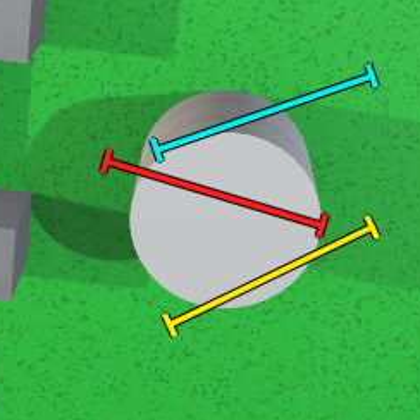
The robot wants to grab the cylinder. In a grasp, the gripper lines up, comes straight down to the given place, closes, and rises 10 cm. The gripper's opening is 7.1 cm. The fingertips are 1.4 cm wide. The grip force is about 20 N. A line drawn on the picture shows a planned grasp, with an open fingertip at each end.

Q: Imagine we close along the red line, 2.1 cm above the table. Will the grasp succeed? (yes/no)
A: yes
